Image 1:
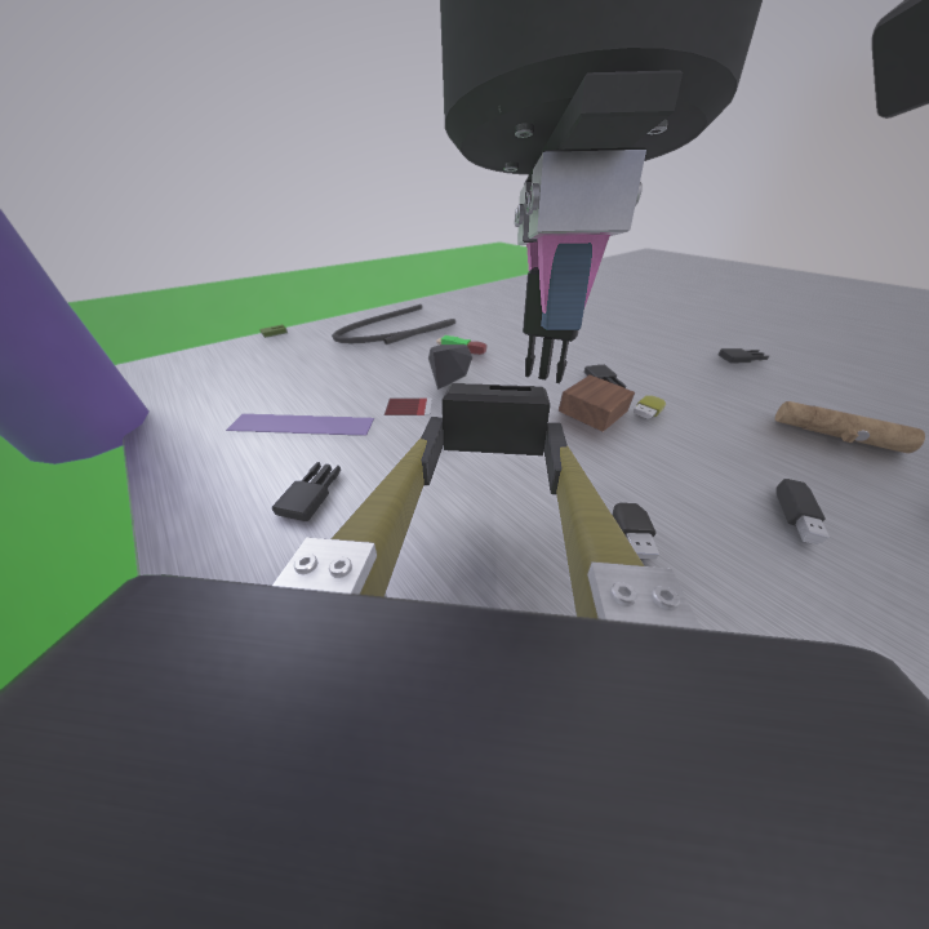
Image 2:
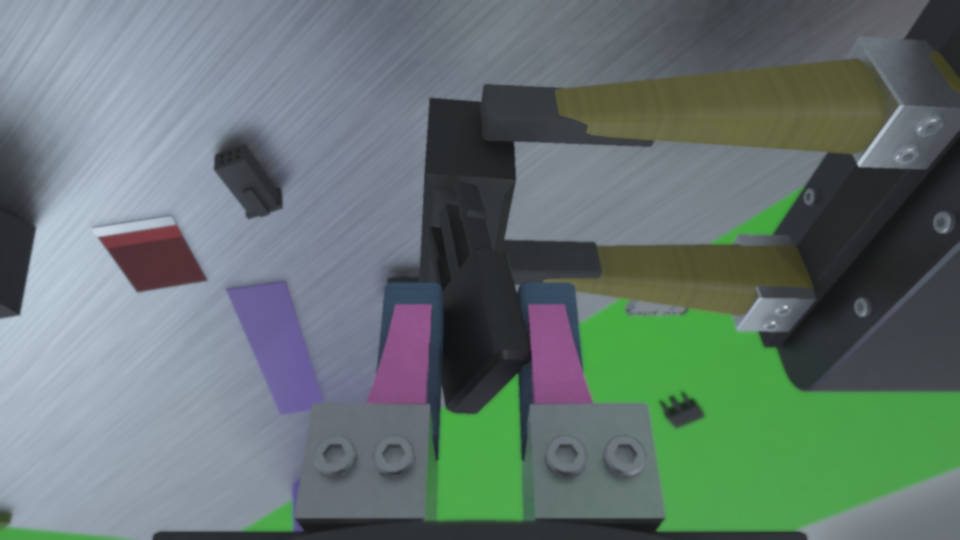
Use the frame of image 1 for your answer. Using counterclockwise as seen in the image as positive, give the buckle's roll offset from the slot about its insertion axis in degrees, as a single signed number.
-22
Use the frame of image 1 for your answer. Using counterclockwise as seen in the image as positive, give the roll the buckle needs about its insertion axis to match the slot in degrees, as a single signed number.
22
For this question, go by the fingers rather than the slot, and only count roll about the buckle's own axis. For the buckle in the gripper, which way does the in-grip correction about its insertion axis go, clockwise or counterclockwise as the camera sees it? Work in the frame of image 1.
counterclockwise
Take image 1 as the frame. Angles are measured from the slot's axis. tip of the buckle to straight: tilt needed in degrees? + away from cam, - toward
-10°
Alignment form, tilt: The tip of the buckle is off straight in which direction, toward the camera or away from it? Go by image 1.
The tip is off straight by 10° away from the camera.
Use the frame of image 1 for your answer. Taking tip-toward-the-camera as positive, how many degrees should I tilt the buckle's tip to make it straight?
10 degrees
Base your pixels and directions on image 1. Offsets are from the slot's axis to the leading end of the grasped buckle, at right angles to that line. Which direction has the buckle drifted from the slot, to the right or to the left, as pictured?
It has drifted to the right.
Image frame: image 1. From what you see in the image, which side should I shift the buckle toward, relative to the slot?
The left
